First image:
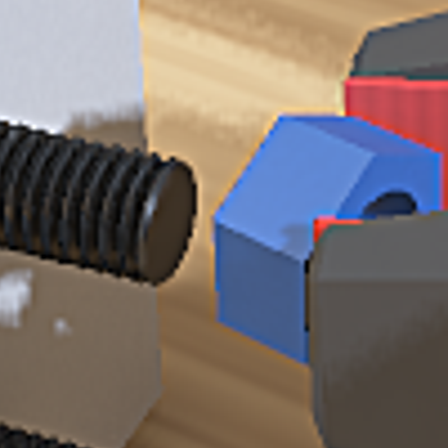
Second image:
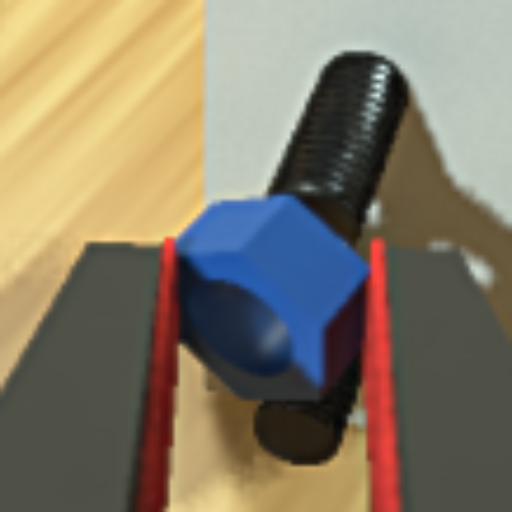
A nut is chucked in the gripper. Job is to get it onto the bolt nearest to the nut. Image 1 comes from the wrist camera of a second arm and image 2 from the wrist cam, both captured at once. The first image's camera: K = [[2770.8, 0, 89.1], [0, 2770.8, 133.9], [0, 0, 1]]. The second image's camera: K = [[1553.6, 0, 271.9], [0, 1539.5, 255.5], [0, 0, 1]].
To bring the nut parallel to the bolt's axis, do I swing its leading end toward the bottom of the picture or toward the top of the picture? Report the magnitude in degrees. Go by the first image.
Down, 10.4°
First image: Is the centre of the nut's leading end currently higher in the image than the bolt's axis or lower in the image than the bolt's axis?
Higher
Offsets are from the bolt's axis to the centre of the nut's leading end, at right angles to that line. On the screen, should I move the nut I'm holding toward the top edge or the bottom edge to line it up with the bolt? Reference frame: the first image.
bottom
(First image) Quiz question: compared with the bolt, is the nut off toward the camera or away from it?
Toward it
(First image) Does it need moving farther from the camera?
Yes.
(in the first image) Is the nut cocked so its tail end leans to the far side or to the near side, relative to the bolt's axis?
Near side
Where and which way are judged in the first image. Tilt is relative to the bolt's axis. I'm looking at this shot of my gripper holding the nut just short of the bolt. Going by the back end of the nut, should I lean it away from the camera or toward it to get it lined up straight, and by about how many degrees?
Away from the camera, 11.8°
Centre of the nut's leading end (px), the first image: (281, 216)
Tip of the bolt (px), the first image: (172, 224)
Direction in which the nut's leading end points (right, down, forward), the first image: [-0.74, -0.35, 0.57]
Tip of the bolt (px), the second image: (308, 226)
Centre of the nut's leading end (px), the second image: (291, 269)
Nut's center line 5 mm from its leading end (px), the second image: (254, 312)
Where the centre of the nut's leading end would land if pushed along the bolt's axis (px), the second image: (316, 208)
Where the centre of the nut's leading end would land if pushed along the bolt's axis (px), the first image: (174, 191)
